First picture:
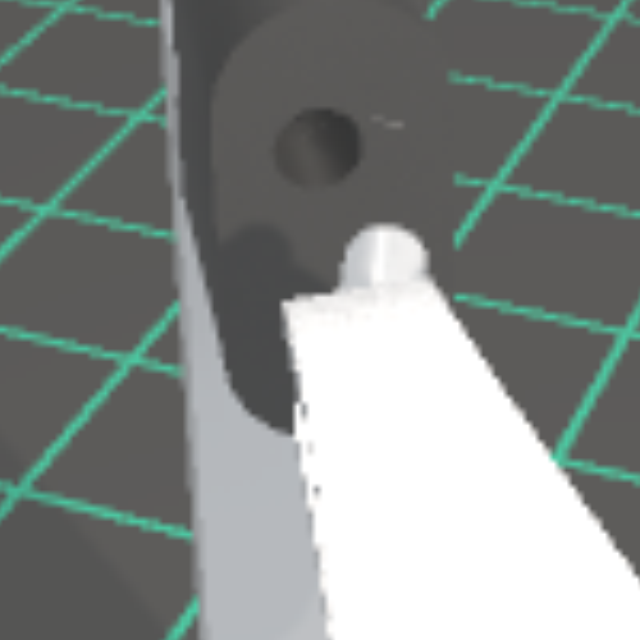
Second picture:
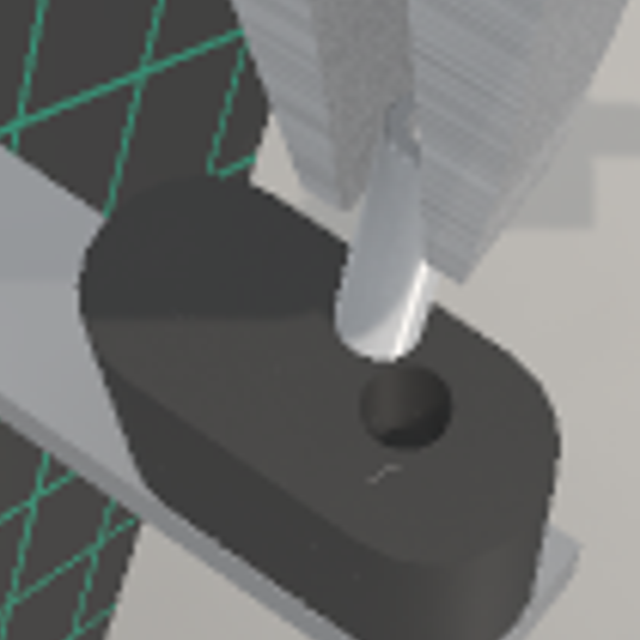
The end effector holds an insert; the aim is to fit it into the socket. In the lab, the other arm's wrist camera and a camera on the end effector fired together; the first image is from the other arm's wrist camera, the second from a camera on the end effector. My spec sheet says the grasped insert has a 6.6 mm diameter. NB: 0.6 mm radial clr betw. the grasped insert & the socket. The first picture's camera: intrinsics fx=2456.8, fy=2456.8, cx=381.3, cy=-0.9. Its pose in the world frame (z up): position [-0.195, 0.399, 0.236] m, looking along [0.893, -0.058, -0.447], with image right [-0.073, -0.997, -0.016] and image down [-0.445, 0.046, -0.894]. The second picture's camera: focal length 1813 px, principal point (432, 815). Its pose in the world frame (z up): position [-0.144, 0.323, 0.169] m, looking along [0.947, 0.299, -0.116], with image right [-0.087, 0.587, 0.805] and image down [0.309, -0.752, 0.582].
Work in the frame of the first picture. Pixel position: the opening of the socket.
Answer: (318, 149)

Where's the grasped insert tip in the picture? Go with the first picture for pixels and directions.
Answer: (385, 261)

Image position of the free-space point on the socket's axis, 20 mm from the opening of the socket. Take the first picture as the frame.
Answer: (361, 272)

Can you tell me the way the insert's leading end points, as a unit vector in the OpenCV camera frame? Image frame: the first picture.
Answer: [0.06, -0.39, 0.92]

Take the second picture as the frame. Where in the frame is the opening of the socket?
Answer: (406, 406)

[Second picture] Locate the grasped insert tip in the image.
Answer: (377, 322)

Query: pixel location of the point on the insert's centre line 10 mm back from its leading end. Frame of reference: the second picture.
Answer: (404, 233)

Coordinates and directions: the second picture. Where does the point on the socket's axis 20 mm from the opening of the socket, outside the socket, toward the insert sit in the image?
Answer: (406, 288)

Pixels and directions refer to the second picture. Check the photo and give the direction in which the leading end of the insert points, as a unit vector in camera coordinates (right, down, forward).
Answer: [-0.21, 0.37, 0.91]

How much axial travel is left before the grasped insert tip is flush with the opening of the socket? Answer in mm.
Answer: 18 mm

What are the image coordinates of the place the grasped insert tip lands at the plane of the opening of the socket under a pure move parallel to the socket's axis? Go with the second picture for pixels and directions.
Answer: (380, 422)

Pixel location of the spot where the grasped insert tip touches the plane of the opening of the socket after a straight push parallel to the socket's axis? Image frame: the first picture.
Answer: (345, 154)

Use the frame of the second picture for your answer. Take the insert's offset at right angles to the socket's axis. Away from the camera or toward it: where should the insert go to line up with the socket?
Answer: Away from it

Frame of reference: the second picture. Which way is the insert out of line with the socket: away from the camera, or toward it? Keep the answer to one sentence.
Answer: It is out of line toward the camera.

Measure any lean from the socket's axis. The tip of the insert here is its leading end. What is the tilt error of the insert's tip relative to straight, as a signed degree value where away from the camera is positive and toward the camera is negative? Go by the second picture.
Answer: -9.4°

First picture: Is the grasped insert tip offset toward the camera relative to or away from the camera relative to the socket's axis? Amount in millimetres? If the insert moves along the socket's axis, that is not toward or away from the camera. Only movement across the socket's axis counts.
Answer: away, 1 mm

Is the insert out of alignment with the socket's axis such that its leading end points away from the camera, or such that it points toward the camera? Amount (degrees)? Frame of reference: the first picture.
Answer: Can't tell exactly from this view: probably between 8.0° toward and 28.0° away. I'd look again from closer, or from another side.

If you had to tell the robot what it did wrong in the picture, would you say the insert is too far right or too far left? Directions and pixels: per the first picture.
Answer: I'd say it's too far right.

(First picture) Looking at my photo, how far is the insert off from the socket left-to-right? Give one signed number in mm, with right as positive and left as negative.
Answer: +2 mm
